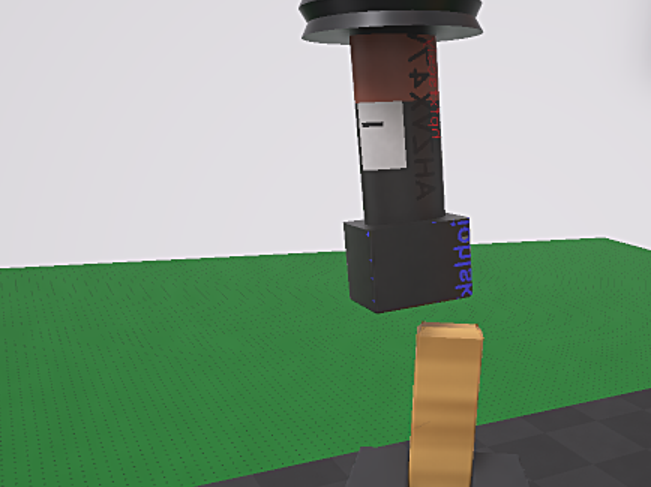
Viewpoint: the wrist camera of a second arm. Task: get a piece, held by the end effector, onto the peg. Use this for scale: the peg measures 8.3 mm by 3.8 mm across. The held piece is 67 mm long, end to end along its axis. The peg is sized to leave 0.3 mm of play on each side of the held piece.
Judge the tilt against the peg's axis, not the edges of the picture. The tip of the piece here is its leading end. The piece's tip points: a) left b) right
b

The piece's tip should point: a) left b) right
a

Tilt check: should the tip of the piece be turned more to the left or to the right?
left

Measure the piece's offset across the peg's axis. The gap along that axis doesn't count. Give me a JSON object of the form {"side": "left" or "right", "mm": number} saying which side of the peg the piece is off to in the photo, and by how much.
{"side": "left", "mm": 5.1}

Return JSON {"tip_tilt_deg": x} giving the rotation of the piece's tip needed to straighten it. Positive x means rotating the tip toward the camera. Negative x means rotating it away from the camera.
{"tip_tilt_deg": -2}
